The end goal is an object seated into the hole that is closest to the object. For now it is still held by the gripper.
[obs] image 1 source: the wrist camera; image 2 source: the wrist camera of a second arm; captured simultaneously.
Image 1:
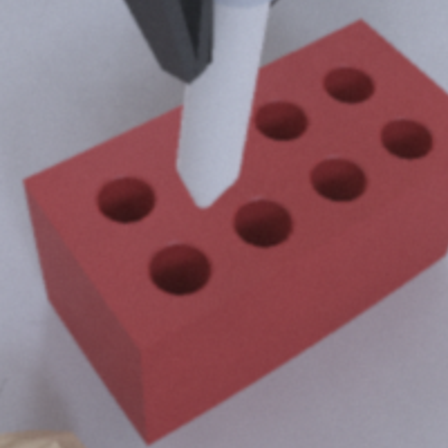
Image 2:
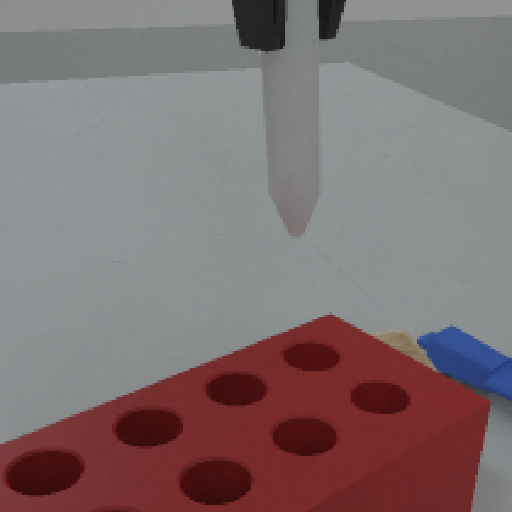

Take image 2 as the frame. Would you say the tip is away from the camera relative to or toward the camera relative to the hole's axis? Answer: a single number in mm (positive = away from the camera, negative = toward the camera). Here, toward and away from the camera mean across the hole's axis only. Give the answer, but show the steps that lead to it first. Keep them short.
Image 2: tip at [296, 235], hole at [312, 354]
Image 1: tip at [202, 201], hole at [180, 267]
Let g be the gap along the axis, d the offset away from image 2's camera, and s the offset to the right in image 2
s ≈ -4.8 mm
In image 2 it looks 26.9 mm out along the axis: 0.86 g + 0.51 d + 0.01 s = 26.9
In image 1 it looks 13.0 mm out along the axis: 0.53 g - 0.84 d + 0.13 s = 13.0
Solving: g = 29.8 mm, d = 2.6 mm
Answer: 2.6
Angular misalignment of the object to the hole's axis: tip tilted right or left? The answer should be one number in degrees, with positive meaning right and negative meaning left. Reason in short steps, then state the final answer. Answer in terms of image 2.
Tip at [296, 235]
30 mm back along its center line: [291, 101]
If it were straight, that would be at [300, 99]
The difference has a component of 8.8 px left
At about 4.89 px/mm, that's 8.8 / 4.89 = 1.8 mm
Its upper end leans asin(1.8 / 30) = 3° that way, so its tip points right
Answer: 3
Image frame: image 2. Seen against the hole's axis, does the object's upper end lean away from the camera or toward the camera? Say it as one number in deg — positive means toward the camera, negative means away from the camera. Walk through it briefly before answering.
If it were straight, the object would be seen about 67° from end-on
It's seen about 64° from end-on
Its upper end leans 67 - 64 = 3° toward the camera, so its tip points away from the camera
Answer: 3
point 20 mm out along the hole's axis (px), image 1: [180, 216]
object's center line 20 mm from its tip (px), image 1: [213, 131]
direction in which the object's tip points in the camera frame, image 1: [-0.10, 0.78, 0.61]
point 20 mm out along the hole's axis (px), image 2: [315, 280]
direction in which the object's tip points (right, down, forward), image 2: [-0.02, 0.80, 0.60]
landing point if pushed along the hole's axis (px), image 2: [292, 348]
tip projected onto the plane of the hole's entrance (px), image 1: [199, 280]
